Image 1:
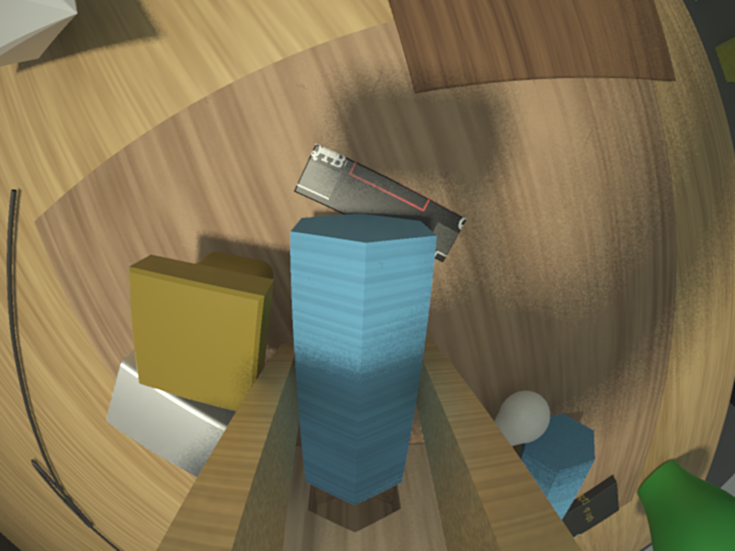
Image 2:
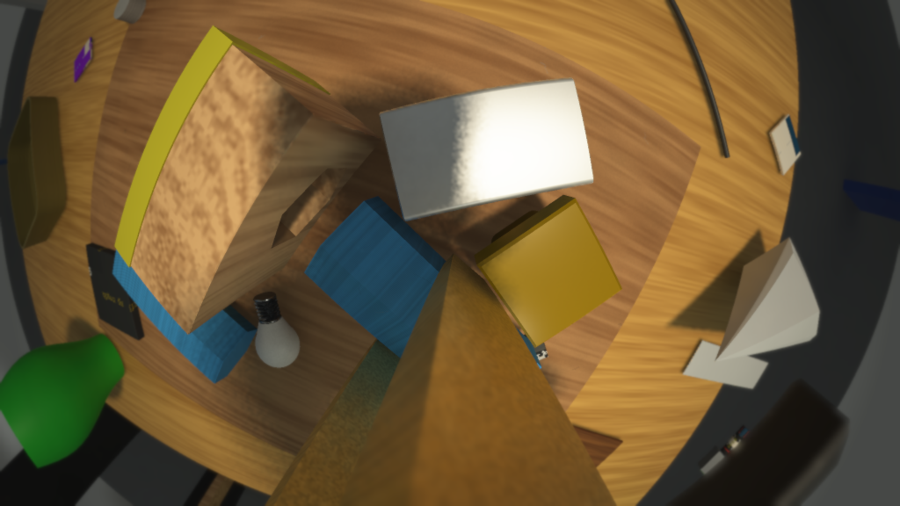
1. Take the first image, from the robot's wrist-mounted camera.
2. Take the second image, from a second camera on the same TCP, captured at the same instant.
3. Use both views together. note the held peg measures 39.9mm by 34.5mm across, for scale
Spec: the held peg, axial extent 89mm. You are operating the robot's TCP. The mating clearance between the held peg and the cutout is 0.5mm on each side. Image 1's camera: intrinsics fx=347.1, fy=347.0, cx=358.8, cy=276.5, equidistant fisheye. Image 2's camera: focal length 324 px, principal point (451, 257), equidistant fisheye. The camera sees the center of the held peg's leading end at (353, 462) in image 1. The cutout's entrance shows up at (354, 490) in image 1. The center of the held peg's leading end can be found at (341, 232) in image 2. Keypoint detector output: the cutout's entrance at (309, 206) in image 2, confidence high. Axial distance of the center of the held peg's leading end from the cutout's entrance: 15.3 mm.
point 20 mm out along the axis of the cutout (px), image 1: (353, 459)
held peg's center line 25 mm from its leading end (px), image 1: (355, 415)
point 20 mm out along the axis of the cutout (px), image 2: (348, 242)
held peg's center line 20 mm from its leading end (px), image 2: (380, 269)
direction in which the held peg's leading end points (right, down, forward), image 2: [-0.71, -0.68, -0.18]
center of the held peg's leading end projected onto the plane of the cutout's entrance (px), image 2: (311, 205)
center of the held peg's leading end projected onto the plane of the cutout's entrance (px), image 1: (354, 486)
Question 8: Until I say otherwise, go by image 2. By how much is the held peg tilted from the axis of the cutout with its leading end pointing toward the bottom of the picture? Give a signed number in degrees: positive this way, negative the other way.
-2
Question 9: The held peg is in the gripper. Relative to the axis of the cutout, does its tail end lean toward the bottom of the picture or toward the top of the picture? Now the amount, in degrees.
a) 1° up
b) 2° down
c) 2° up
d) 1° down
b
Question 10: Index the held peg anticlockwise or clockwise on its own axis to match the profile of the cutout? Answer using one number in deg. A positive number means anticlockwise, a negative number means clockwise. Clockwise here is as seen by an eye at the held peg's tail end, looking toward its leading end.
0
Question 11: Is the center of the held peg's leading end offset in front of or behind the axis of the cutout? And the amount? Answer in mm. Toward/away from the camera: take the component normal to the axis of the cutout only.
2 mm behind
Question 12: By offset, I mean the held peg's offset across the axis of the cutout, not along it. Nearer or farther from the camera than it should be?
farther
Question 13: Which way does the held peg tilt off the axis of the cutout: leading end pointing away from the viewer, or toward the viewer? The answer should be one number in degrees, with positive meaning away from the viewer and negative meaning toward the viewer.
0
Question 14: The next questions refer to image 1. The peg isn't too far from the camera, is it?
Yes, it is.
